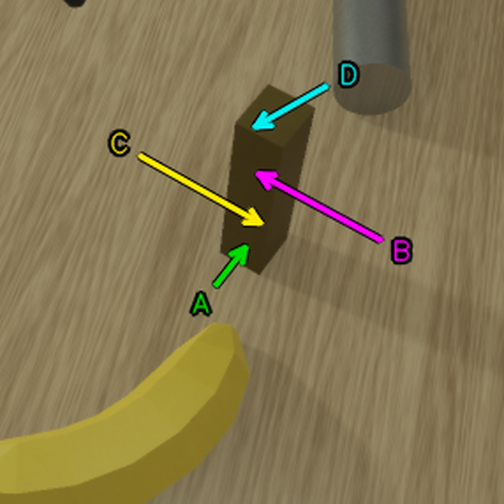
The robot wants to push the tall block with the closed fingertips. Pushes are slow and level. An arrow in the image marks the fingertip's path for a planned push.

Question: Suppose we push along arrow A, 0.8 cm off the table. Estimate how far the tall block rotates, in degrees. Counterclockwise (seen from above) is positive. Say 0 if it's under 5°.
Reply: 0

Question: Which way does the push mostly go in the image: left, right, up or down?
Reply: up
